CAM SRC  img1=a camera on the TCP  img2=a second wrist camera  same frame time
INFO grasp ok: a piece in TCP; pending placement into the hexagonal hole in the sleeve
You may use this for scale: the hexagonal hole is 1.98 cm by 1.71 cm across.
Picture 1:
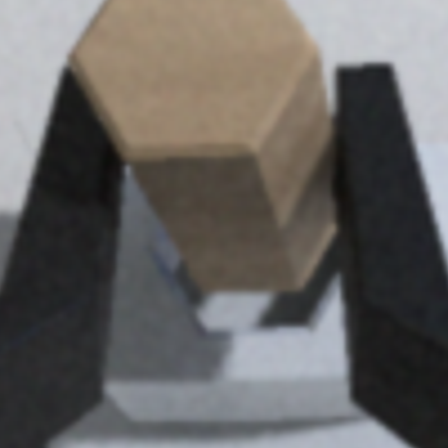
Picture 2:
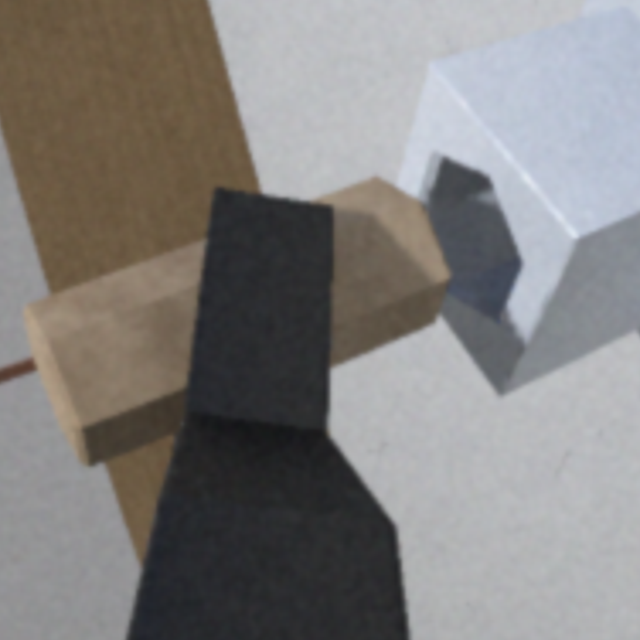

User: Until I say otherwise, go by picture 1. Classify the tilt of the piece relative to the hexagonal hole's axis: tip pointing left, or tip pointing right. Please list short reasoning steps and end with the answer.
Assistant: Tip at [252, 217]
30 mm back along its center line: [214, 116]
If it were straight, that would be at [238, 120]
The difference has a component of 24.0 px left
At about 12.57 px/mm, that's 24.0 / 12.57 = 1.9 mm
Its back end leans asin(1.9 / 30) = 4° that way, so its tip points right
Answer: right

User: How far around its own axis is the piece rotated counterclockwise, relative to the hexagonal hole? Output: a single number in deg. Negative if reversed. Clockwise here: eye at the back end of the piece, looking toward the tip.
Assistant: -1

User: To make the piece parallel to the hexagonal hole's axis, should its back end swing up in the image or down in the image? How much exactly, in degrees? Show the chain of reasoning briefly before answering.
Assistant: Tip at [252, 217]
30 mm back along its center line: [214, 116]
If it were straight, that would be at [238, 120]
The difference has a component of 5.2 px up in the image
At about 11.55 px/mm, that's 5.2 / 11.55 = 0.5 mm
Its back end leans asin(0.5 / 30) = 1° that way, so its tip points down in the image
Answer: 1 degree down

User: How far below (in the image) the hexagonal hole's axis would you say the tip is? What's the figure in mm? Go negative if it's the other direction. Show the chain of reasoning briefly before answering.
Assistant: Tip at [252, 217], hexagonal hole at [255, 247]
Gap along the axis ≈ 7.0 mm
Pushed straight in, it lands at [255, 235]
Its miss has a component of 11.9 px up in the image
Scale that way ≈ 9.18 px/mm
Offset = 11.9 / 9.18 = 1.3 mm
Answer: -1.3
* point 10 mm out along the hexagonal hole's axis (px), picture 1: [251, 222]
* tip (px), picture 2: [411, 247]
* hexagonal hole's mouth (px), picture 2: [465, 236]
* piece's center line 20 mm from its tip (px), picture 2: [257, 309]
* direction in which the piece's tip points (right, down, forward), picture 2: [0.89, -0.32, 0.34]
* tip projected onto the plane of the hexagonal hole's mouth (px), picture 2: [459, 229]

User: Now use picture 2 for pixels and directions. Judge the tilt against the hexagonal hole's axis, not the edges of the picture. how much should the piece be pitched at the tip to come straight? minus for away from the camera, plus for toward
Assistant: -4°

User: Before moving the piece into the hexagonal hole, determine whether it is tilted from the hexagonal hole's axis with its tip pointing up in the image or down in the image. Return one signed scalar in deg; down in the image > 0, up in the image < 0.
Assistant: -1
